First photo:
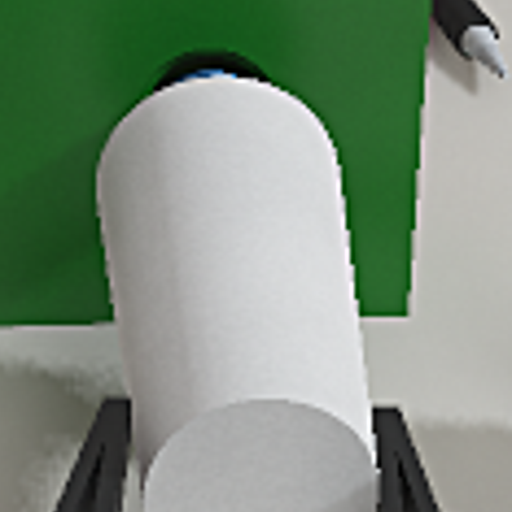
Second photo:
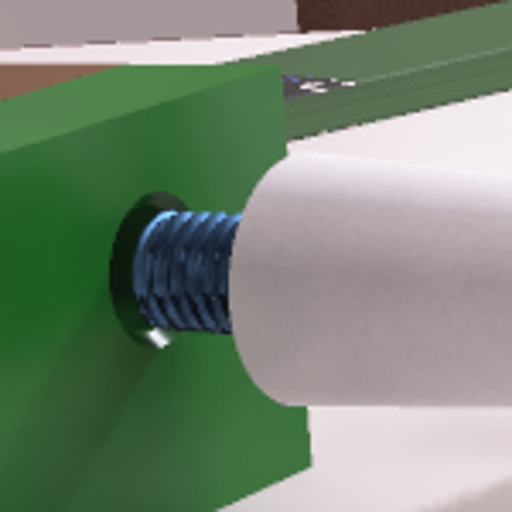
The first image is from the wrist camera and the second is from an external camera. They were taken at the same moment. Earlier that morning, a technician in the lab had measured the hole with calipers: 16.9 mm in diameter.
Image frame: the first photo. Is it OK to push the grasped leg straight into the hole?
Yes. It's lined up and straight, so push it straight in.
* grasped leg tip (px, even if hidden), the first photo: (208, 117)
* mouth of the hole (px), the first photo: (207, 113)
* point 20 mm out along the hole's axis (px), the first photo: (217, 177)
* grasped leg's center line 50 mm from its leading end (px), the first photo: (234, 301)
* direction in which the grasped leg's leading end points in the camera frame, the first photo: [-0.06, -0.41, 0.91]
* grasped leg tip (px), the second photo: (164, 270)
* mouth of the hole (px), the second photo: (157, 269)
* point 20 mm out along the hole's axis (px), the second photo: (286, 278)
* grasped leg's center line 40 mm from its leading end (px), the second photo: (432, 287)
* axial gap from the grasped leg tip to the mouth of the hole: 1.2 mm
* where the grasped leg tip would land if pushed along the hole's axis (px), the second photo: (157, 269)
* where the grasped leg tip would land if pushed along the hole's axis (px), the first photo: (207, 113)
